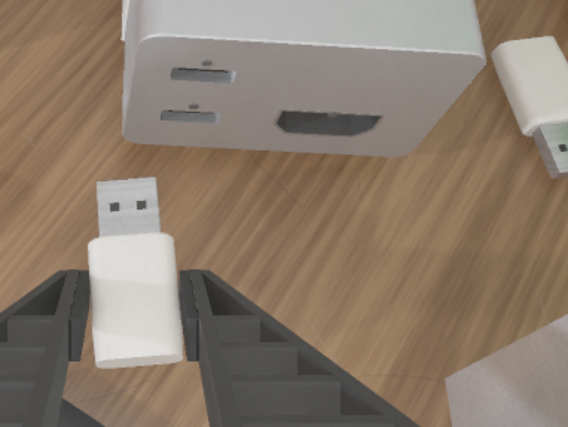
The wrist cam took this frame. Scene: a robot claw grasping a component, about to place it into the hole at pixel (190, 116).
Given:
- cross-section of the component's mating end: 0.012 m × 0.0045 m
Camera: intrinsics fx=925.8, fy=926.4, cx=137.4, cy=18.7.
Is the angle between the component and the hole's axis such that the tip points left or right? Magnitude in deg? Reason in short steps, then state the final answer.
Tip at [126, 182]
30 mm back along its center line: [137, 336]
If it were straight, that would be at [122, 336]
The difference has a component of 15.6 px right
At about 5.43 px/mm, that's 15.6 / 5.43 = 2.9 mm
Its rear end leans asin(2.9 / 30) = 6° that way, so its tip points left
Answer: 6 degrees left

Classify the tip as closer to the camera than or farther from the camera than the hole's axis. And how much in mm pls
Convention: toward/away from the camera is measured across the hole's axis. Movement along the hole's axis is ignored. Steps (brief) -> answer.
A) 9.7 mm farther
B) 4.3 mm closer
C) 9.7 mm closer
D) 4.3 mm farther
Tip at [126, 182], hole at [190, 116]
Gap along the axis ≈ 16.8 mm
Pushed straight in, it lands at [128, 107]
Its miss has a component of 8.9 px closer to the camera
Scale that way ≈ 2.07 px/mm
Offset = 8.9 / 2.07 = 4.3 mm
Answer: B

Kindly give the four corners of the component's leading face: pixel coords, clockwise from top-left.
[95, 180], [156, 176], [155, 184], [96, 188]

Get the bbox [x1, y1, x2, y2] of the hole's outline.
[159, 109, 221, 123]

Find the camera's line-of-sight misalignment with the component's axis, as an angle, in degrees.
69

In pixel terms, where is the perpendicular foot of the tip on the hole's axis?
[191, 191]
